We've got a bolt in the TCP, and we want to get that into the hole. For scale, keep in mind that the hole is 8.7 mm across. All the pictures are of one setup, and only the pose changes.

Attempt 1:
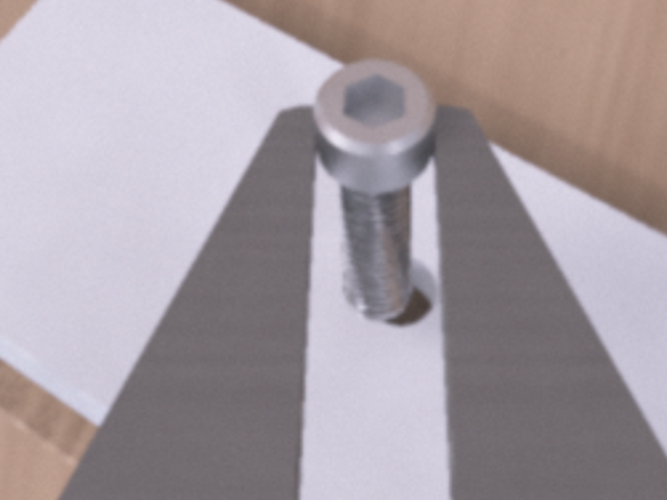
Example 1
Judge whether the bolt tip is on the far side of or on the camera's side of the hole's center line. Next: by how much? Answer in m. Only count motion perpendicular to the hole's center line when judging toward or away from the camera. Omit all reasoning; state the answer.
camera's side, 0.0029 m
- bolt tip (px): (377, 291)
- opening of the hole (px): (400, 290)
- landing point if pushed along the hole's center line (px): (377, 313)
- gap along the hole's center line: 0.0062 m

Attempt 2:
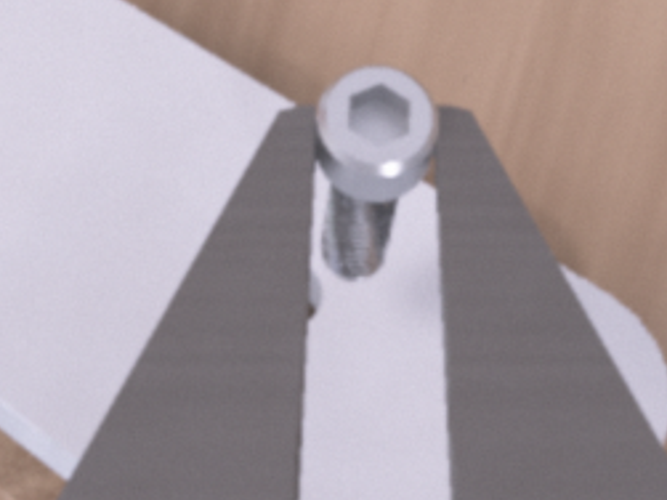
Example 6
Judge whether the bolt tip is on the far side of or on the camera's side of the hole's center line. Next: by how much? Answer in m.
far side, 0.0008 m
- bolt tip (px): (353, 250)
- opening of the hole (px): (287, 293)
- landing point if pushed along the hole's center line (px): (348, 291)
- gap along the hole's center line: 0.0099 m

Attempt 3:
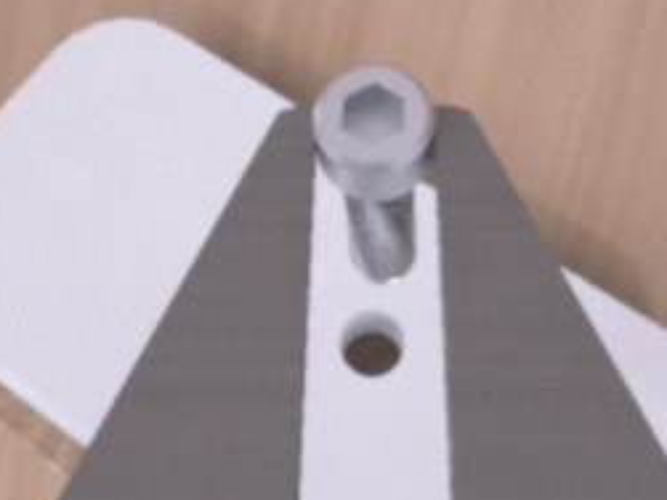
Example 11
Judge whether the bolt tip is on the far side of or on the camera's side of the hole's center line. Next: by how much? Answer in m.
far side, 0.0007 m
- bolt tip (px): (383, 252)
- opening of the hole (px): (372, 343)
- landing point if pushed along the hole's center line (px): (382, 337)
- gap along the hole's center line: 0.0275 m

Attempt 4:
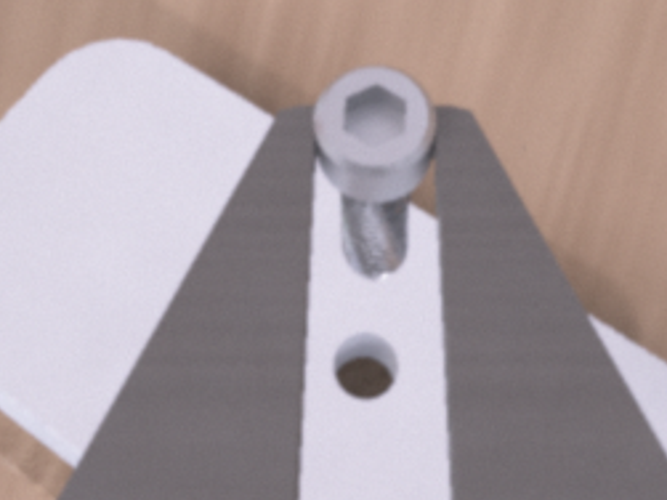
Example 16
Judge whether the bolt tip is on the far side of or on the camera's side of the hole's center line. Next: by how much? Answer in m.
far side, 0.0022 m
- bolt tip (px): (375, 248)
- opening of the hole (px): (365, 365)
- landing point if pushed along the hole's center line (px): (365, 348)
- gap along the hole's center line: 0.0299 m

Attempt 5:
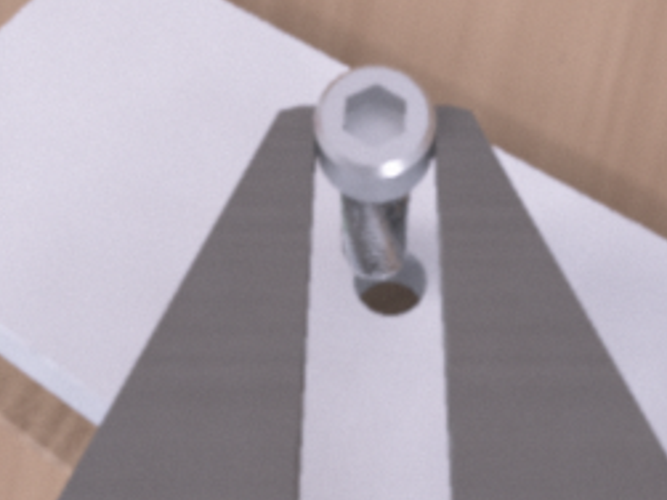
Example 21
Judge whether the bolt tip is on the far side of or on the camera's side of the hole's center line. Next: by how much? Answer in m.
far side, 0.0032 m
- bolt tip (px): (375, 248)
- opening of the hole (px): (390, 281)
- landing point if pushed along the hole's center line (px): (374, 255)
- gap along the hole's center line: 0.0017 m

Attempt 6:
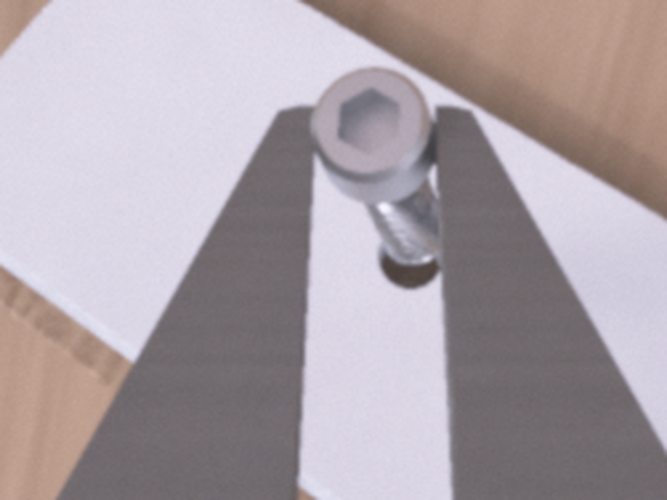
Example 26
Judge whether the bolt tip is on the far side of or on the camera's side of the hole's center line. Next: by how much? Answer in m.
camera's side, 0.0037 m
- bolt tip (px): (413, 232)
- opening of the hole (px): (410, 255)
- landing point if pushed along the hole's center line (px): (410, 284)
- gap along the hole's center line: 0.0198 m

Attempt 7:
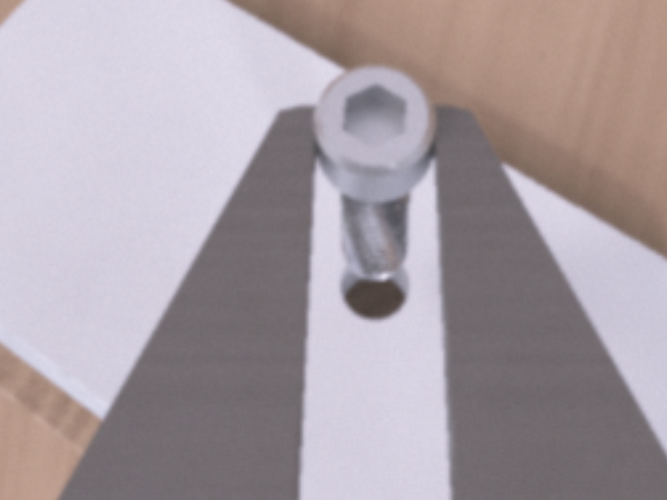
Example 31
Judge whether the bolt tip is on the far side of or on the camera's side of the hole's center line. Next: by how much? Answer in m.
0.0000 m
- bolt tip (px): (375, 248)
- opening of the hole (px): (375, 284)
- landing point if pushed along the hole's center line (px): (375, 284)
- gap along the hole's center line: 0.0111 m

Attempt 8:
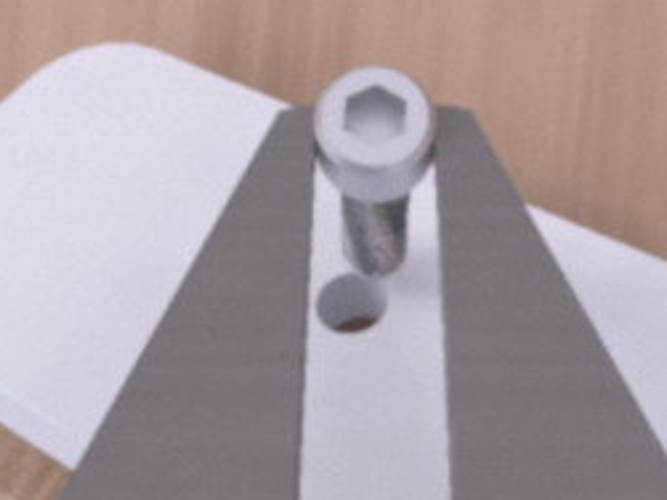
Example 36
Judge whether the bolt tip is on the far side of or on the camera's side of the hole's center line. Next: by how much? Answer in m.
far side, 0.0034 m
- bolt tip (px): (375, 248)
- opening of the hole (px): (351, 302)
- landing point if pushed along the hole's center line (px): (379, 272)
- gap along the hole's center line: 0.0042 m
